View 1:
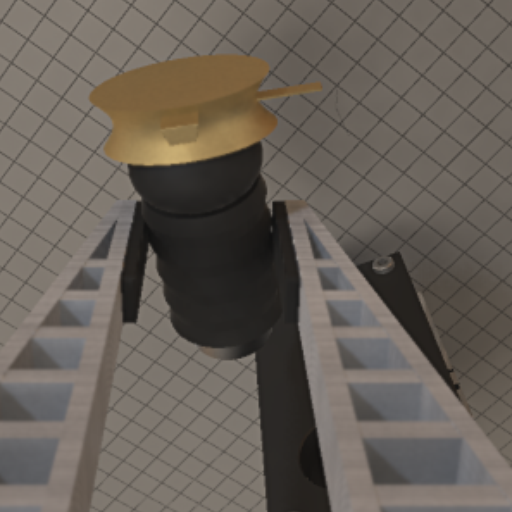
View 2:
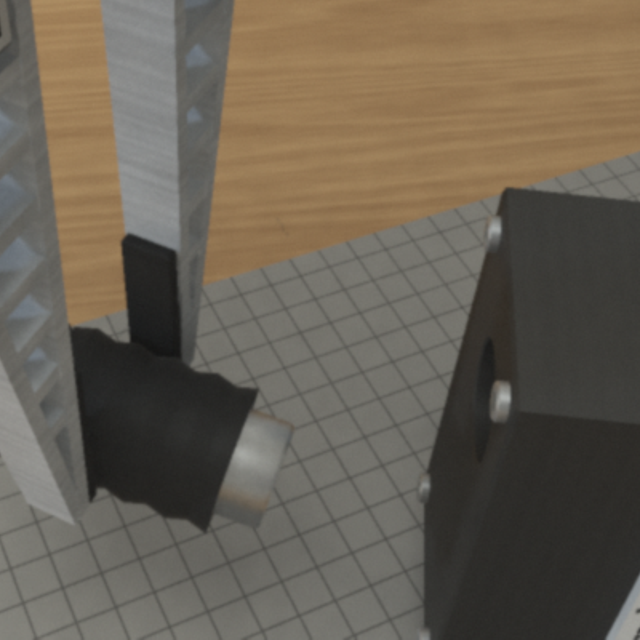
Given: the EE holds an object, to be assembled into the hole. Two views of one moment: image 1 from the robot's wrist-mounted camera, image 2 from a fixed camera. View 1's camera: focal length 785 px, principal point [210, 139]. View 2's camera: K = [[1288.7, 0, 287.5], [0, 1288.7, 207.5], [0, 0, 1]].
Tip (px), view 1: [232, 330]
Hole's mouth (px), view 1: [343, 448]
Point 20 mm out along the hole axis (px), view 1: [312, 378]
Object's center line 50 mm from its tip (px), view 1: [188, 126]
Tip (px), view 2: [277, 477]
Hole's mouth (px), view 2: [482, 400]
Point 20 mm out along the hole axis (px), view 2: [357, 386]
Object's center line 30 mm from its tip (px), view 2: [98, 409]
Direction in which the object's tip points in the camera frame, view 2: [0.94, 0.34, -0.05]
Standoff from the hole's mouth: 31.1 mm
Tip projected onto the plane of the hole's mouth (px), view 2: [475, 498]
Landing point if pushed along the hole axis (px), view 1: [282, 436]

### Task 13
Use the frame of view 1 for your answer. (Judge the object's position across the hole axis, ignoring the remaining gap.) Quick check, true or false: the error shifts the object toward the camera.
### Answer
False

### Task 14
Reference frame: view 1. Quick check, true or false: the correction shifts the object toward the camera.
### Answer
True

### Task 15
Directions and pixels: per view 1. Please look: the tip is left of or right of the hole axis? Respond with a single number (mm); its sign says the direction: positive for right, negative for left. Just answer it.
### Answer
-10.9

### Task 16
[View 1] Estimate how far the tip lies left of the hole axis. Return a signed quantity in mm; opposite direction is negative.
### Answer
10.9

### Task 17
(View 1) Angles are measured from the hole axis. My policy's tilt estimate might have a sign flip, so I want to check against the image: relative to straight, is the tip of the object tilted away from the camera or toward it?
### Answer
The tip is tilted away from the camera.

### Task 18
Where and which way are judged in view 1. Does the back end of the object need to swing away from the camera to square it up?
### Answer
Yes
